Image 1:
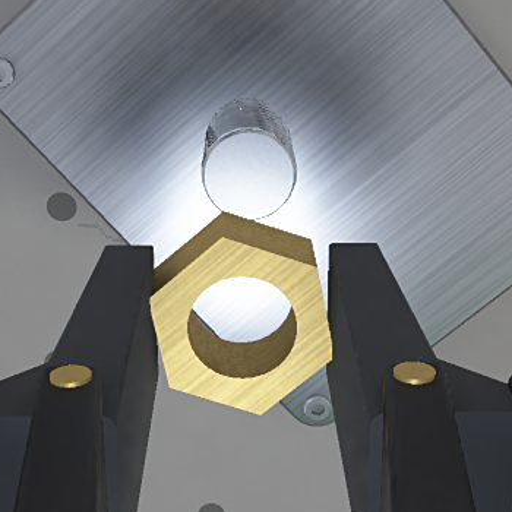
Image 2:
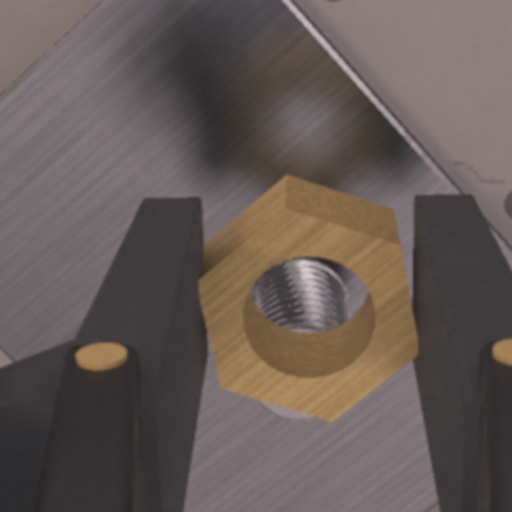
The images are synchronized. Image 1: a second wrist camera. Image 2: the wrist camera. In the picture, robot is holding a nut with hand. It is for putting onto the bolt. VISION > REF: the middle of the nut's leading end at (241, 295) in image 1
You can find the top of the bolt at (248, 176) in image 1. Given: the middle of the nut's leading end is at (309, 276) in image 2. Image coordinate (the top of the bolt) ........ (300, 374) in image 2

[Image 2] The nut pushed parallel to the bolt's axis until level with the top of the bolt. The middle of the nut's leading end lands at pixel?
(308, 257)

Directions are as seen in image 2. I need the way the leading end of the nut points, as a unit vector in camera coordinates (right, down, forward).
[0.01, -0.34, 0.94]

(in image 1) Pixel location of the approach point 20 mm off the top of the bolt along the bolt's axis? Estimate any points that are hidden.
(250, 212)

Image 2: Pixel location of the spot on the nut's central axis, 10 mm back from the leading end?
(309, 306)

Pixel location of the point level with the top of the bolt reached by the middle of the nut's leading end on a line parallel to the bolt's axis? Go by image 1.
(241, 280)

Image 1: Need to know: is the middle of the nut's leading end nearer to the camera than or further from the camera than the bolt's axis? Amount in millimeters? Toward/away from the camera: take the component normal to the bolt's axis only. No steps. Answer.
further, 18.0 mm

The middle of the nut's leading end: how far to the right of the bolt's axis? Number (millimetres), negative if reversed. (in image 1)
-1.6

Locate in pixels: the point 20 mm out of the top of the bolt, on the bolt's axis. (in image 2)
(299, 443)

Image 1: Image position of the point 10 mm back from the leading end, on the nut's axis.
(241, 319)

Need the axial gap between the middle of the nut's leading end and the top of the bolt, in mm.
7.1 mm

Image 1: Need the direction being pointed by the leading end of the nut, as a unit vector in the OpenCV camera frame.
[0.00, -0.34, 0.94]

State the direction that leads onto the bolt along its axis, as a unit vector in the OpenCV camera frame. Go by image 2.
[0.00, -0.34, 0.94]
